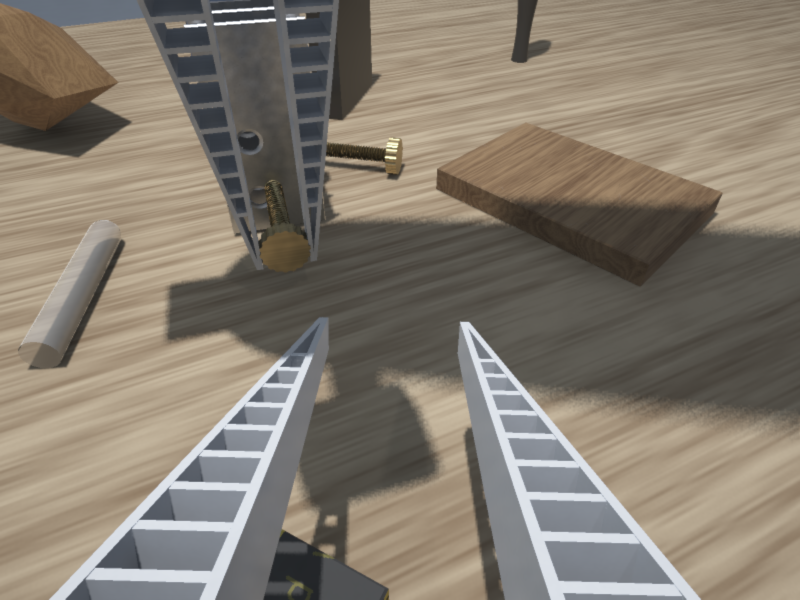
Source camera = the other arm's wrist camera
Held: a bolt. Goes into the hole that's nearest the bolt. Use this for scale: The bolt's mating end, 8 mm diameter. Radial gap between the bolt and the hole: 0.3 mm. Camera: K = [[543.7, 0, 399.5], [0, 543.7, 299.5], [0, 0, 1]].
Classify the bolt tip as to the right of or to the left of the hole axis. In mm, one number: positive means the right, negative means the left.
7
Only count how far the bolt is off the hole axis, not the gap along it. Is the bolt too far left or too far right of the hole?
right
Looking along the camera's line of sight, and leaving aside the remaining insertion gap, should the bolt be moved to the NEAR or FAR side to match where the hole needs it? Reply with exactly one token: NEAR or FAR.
FAR
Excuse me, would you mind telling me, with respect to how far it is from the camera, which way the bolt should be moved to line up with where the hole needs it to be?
Farther from the camera
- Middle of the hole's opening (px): x=259, y=197
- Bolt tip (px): x=273, y=187
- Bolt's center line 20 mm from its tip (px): x=277, y=211
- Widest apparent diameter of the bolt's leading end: 18 px
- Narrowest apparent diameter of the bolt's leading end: 15 px
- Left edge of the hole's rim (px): x=250, y=198
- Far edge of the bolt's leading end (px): x=274, y=195
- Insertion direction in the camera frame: [-0.27, -0.64, 0.72]
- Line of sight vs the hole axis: 30 degrees
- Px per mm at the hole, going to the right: 2.3
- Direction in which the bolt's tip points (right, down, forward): [-0.26, -0.64, 0.72]
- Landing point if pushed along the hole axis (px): x=272, y=185
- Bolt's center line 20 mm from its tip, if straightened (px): x=278, y=211
